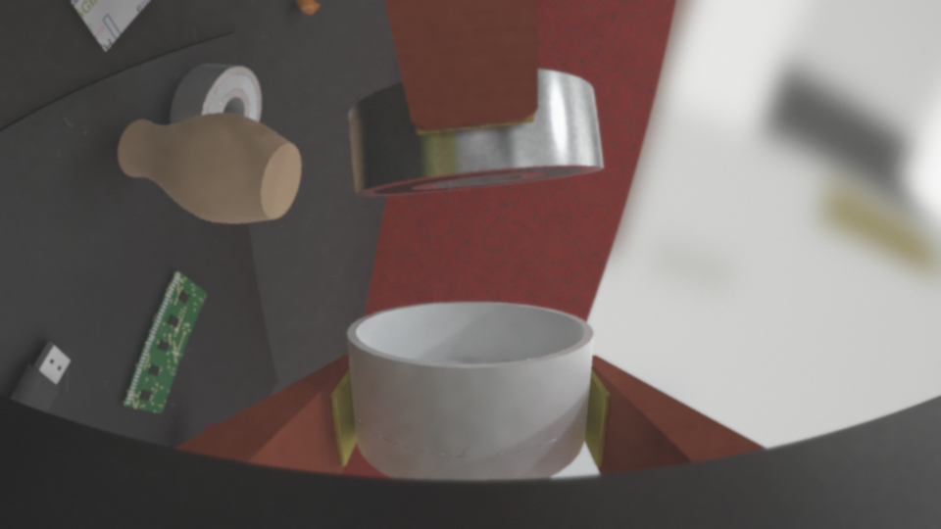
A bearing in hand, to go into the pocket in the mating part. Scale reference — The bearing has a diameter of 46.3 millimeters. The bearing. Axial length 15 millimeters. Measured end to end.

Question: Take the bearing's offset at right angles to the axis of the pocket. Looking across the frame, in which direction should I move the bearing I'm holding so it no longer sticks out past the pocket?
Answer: To the left.
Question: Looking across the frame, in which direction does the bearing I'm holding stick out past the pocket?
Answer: To the right.
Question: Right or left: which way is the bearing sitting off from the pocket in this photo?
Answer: right
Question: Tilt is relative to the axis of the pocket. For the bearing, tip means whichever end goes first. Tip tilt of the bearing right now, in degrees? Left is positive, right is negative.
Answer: -6°
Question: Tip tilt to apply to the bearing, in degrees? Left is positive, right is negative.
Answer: +6°
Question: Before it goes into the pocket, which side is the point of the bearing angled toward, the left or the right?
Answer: It's angled toward the right.
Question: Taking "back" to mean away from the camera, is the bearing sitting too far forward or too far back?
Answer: too far forward
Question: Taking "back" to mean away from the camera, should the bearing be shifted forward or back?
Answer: back
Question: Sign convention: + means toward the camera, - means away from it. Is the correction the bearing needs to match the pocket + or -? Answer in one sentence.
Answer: The correction is -.
